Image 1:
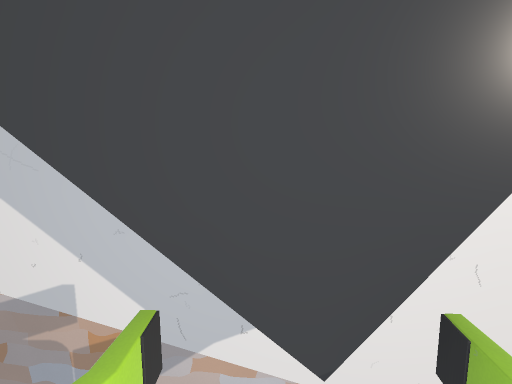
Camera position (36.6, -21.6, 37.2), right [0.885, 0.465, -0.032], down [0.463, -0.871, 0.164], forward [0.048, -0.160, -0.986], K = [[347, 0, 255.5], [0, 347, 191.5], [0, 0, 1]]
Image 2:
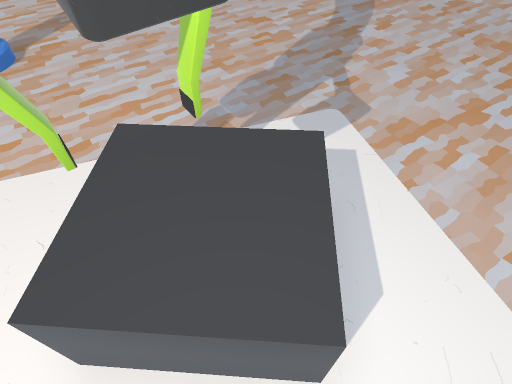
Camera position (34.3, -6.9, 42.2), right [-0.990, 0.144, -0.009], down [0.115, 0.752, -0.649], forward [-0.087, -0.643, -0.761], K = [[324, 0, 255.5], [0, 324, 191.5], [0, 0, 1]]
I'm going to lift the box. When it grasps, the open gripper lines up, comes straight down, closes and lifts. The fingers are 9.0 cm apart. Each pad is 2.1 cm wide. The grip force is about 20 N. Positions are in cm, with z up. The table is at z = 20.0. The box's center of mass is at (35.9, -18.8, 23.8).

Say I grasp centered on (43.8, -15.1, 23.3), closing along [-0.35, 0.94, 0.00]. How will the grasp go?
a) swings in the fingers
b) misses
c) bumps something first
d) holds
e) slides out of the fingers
e
